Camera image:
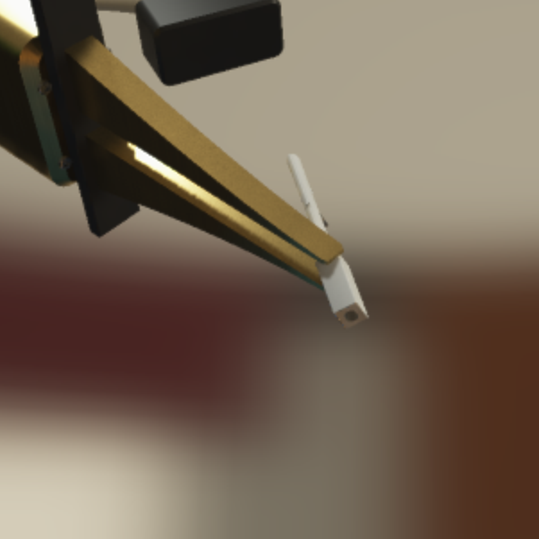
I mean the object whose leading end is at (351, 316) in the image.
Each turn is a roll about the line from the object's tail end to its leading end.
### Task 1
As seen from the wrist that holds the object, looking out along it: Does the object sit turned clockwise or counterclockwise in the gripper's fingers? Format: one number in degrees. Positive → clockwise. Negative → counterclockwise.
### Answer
23

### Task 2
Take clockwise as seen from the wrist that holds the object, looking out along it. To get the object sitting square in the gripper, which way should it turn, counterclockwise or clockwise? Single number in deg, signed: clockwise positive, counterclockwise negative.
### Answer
-23

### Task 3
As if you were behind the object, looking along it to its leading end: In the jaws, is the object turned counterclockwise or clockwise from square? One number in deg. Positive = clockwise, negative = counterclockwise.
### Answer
23
